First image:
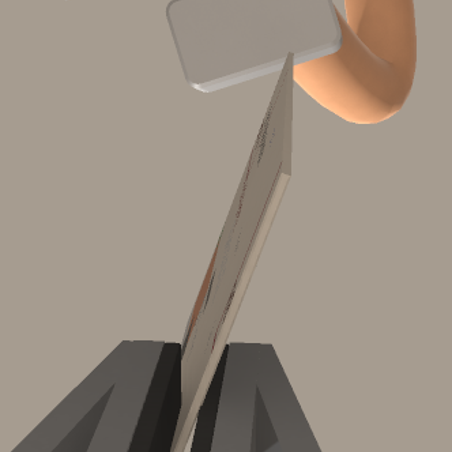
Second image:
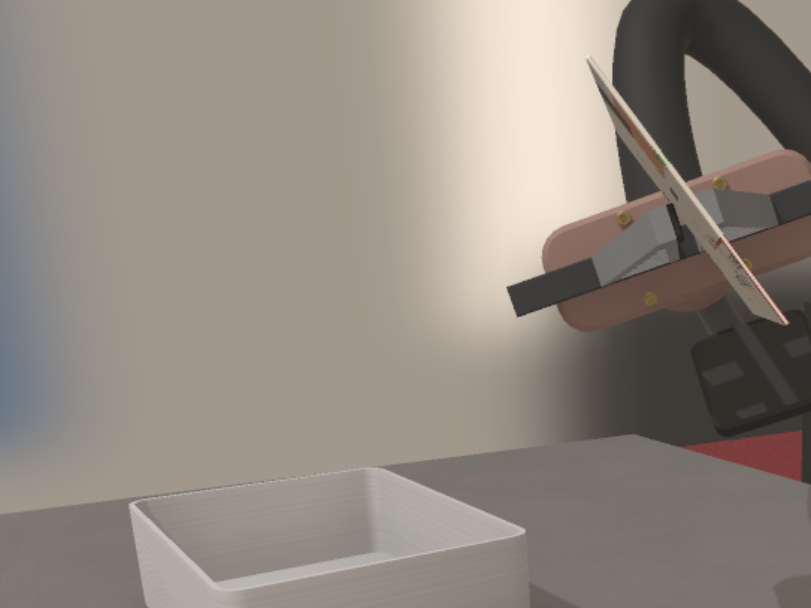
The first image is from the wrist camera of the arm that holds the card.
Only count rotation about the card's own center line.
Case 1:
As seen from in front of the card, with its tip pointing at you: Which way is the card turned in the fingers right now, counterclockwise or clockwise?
Counterclockwise
